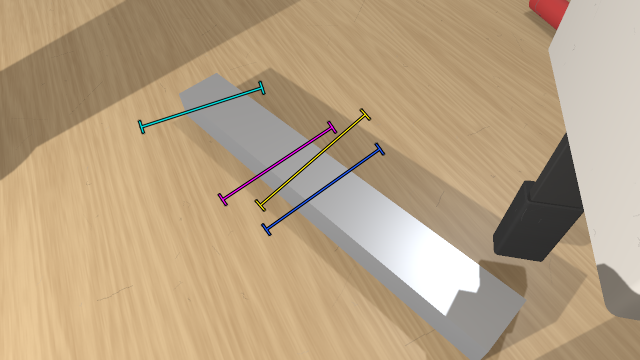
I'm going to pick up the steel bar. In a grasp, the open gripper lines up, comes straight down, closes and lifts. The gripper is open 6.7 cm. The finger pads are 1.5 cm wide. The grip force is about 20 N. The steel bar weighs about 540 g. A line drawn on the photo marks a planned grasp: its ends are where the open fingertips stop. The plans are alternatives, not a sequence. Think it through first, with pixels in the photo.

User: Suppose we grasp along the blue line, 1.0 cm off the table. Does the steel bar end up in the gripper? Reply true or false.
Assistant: Open fingertips: (266, 229) and (379, 149)
Way in: clear.
The fingers overlap it by 0.5 cm from their tips.
Width at the pads: 2.5 cm
Once gripped, the pads press on it head-on.
Weight: about 540 g
Center of mass: (317, 186), 0.5 cm horizontally from the middle of where it's gripped
The pads can hold that.
Answer: true

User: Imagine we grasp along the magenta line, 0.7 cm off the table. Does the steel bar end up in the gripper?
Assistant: Open fingertips: (222, 199) and (332, 127)
Way in: clear.
The fingers overlap it by 0.9 cm from their tips.
Width at the pads: 2.5 cm
Once gripped, the pads press on it head-on.
Weight: about 540 g
Center of mass: (317, 186), 2.4 cm horizontally from the middle of where it's gripped
The pads can hold that.
Answer: Yes.
